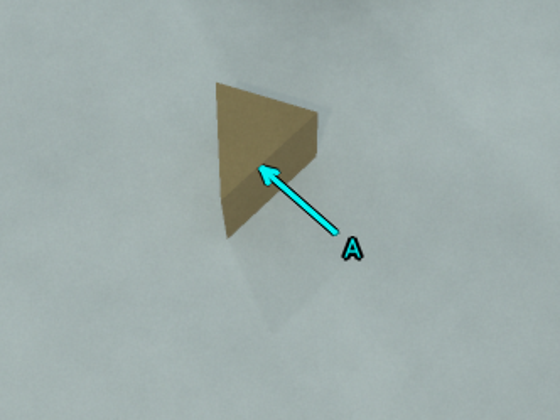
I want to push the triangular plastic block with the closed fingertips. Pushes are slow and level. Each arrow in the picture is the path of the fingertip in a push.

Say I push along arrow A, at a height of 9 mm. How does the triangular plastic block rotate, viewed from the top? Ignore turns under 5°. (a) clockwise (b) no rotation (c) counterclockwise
b
